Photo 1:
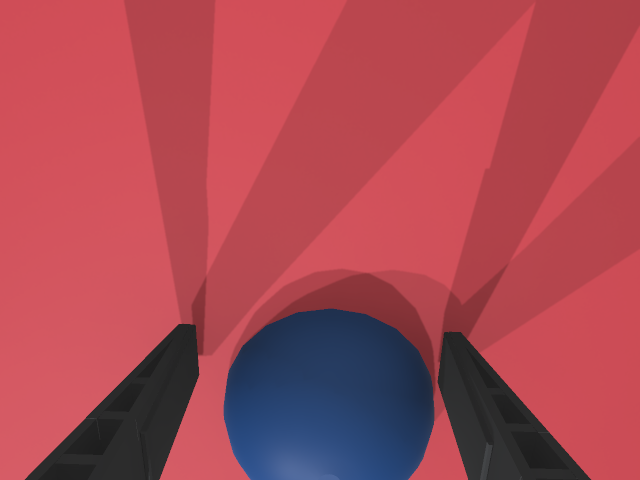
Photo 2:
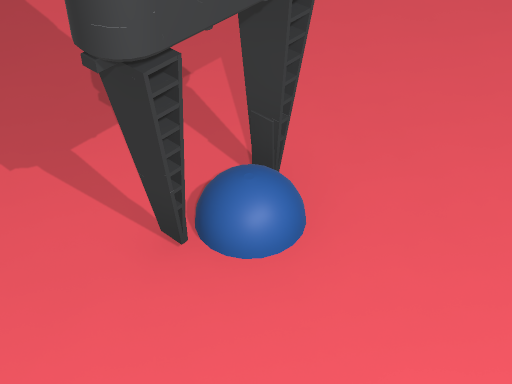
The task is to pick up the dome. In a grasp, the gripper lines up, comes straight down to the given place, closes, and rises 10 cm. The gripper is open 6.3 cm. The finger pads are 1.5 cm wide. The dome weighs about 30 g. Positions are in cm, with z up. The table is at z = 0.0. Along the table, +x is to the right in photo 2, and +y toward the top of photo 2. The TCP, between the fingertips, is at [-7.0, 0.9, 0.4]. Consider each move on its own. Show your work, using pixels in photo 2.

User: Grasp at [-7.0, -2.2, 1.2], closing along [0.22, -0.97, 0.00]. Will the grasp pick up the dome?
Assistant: Open fingertips: [206, 191] and [231, 277]
Their height above the table: 1.2 cm
Way in: a finger hits the dome at [219, 175].
Answer: No.

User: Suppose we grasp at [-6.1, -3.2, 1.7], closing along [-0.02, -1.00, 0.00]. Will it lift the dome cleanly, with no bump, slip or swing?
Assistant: Open fingertips: [232, 287] and [237, 195]
Their height above the table: 1.7 cm
Way in: a finger hits the dome at [251, 175].
Answer: No
